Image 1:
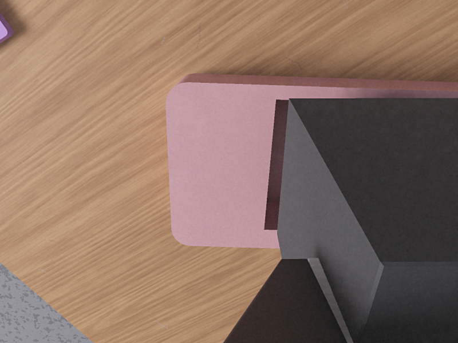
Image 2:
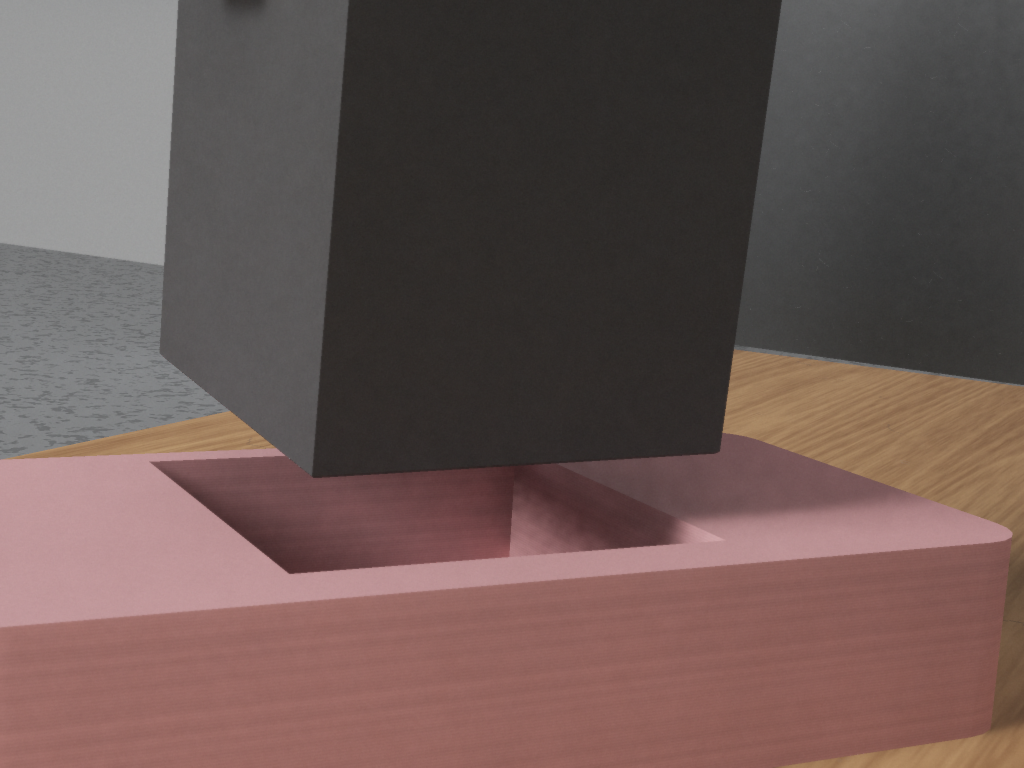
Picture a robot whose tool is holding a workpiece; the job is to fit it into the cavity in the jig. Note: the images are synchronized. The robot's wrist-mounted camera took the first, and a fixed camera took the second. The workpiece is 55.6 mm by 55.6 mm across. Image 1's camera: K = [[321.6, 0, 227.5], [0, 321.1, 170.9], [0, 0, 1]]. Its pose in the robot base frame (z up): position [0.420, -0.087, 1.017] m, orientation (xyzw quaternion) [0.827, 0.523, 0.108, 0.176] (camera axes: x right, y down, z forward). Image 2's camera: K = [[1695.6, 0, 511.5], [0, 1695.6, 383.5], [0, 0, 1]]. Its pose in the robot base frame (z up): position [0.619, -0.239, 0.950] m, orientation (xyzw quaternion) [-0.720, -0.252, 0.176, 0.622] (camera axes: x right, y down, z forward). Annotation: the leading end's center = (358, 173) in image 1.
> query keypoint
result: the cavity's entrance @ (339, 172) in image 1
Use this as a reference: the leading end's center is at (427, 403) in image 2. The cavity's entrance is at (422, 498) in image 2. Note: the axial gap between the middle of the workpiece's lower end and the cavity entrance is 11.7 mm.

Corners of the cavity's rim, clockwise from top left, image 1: (275, 99), (430, 104), (393, 233), (263, 229)
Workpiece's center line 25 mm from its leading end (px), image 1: (388, 214)
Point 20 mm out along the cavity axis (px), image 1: (358, 196)
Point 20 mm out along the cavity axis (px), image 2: (430, 347)
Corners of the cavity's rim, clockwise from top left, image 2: (149, 461), (516, 445), (726, 540), (289, 574)
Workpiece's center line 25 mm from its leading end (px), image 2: (444, 216)
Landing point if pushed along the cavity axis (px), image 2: (422, 489)
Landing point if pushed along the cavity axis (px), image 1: (348, 161)
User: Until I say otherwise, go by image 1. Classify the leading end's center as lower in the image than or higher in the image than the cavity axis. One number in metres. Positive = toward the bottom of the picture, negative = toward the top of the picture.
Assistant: -0.0050
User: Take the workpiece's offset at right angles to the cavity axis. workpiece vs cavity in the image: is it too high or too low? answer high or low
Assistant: high
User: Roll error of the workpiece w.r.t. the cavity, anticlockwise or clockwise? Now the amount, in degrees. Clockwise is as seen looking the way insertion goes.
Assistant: 2 deg anticlockwise
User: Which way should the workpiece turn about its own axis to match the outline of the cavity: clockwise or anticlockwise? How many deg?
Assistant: 2 deg clockwise
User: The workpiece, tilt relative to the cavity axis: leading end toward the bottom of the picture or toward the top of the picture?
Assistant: Up
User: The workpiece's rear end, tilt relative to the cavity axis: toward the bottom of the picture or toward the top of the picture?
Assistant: Down
